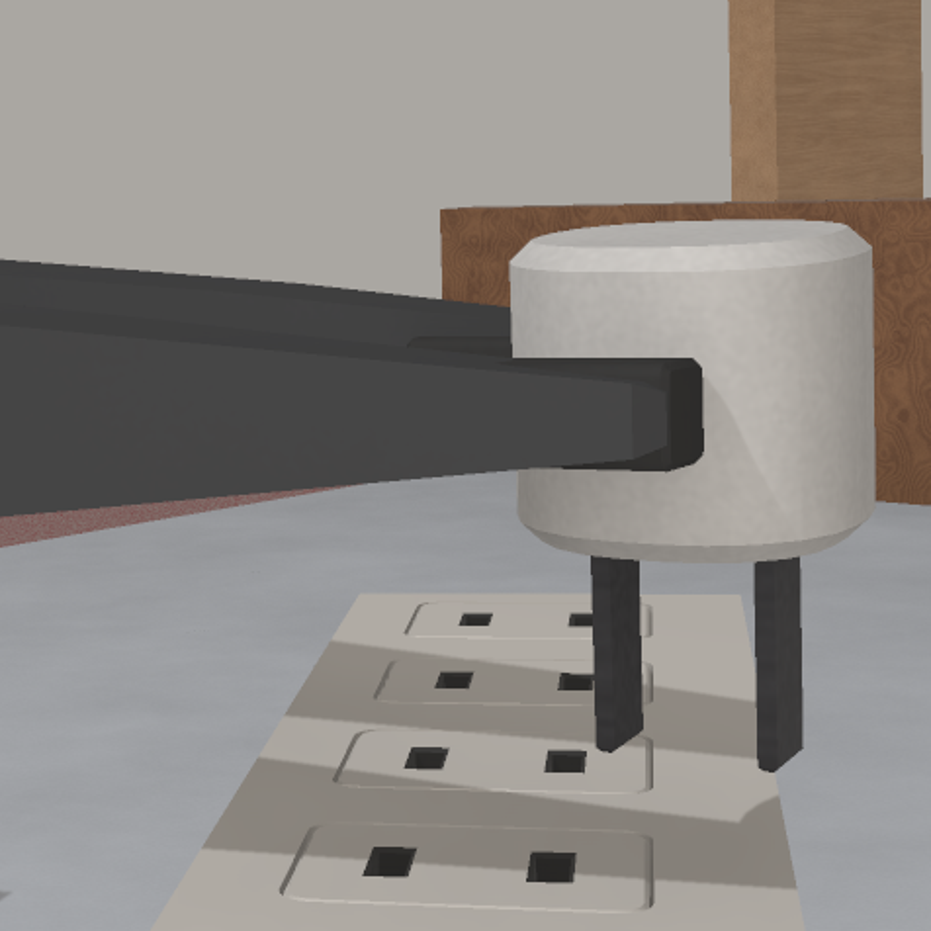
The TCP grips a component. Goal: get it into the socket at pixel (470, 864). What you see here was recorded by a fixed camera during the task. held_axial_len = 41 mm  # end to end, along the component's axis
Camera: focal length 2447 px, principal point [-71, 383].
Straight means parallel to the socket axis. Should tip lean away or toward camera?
toward
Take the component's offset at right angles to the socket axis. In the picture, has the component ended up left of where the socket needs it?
No
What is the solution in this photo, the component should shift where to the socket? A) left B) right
A
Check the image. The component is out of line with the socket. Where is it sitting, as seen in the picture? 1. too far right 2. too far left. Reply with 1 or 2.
1
